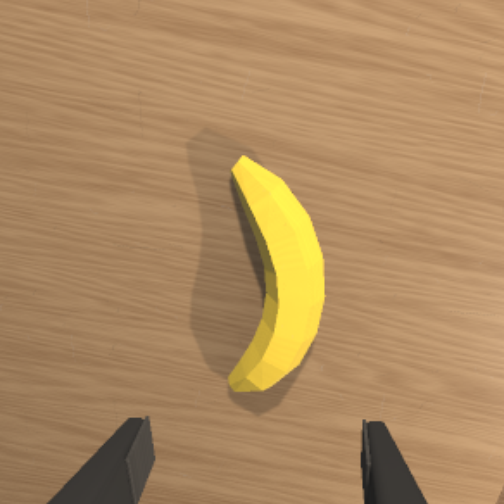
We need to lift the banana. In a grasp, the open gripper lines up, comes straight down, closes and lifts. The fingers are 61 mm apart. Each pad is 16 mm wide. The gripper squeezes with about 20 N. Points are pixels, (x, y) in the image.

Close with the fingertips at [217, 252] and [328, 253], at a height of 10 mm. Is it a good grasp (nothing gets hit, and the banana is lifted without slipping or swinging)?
Yes.
